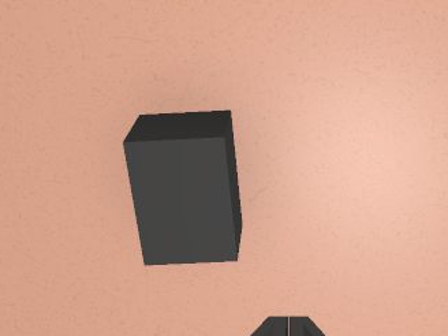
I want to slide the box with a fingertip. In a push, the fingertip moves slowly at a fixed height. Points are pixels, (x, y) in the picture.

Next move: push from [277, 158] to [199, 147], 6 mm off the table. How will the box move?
It slides, and turns counterclockwise by about 40° (seen from above).
